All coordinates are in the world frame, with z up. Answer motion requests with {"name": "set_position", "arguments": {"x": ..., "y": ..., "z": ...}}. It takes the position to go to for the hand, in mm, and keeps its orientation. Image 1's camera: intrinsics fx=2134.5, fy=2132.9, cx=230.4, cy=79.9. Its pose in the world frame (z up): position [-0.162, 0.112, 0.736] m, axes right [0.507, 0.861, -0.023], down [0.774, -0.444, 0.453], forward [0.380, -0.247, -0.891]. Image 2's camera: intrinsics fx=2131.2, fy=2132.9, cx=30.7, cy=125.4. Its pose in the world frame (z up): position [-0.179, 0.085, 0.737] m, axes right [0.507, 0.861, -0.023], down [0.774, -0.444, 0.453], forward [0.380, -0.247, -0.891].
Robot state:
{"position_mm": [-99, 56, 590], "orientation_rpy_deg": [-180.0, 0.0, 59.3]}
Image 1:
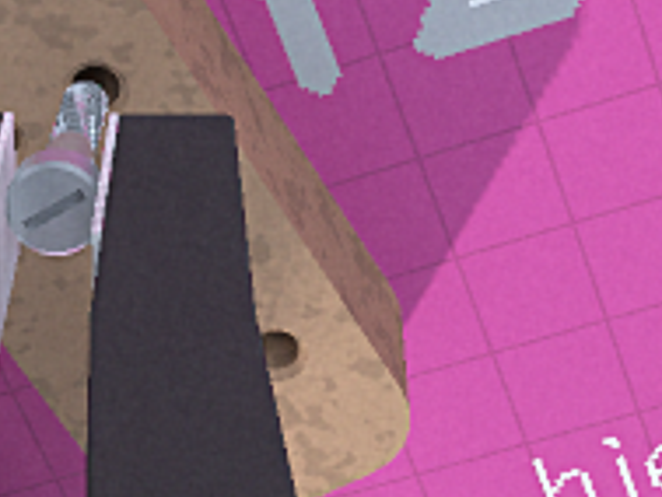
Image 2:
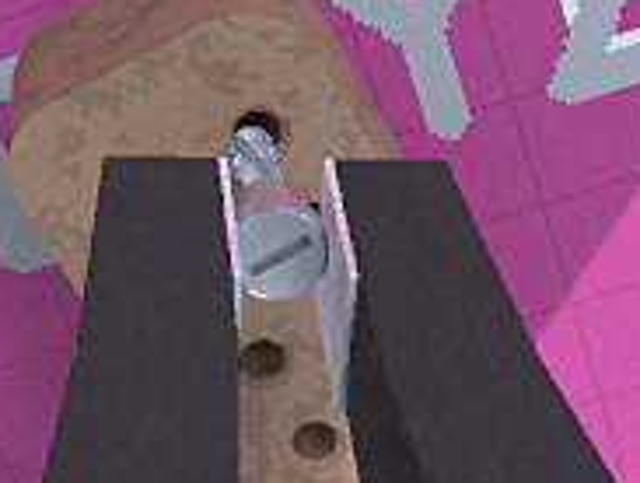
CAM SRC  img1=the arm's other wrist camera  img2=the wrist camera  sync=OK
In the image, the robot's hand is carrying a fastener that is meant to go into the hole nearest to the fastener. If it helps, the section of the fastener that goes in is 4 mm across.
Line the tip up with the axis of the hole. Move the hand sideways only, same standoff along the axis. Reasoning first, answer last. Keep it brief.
Now at [-99, 56, 590]
Move by [0, 1, 0]
x: -99 + 0 = -99
y: 56 + 1 = 57
z: 590 + 0 = 590
So: {"name": "set_position", "arguments": {"x": -99, "y": 57, "z": 590}}

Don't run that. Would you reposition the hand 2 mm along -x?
{"name": "set_position", "arguments": {"x": -101, "y": 56, "z": 590}}
